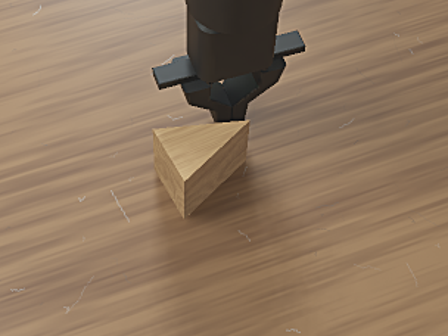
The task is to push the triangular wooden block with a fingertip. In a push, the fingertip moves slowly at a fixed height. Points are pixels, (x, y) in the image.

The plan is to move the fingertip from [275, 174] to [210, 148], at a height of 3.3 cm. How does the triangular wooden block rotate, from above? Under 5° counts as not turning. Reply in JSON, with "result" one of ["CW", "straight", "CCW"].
{"result": "CCW"}
